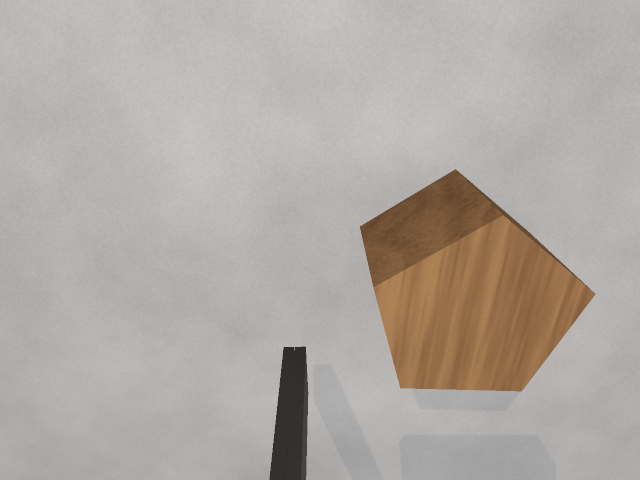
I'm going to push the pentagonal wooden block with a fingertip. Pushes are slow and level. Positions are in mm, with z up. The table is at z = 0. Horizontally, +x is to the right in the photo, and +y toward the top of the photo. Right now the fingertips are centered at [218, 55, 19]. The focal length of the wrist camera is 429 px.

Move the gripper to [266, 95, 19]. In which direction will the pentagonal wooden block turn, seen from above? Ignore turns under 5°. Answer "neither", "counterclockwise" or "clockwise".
clockwise

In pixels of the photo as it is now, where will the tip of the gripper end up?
[457, 263]

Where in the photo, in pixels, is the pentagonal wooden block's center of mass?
[456, 282]

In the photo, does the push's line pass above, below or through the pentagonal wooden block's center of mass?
Above it

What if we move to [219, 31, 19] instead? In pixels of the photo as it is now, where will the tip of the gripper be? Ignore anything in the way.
[300, 420]

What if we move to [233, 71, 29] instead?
[342, 349]

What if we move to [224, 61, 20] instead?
[313, 357]

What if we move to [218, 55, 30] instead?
[292, 394]
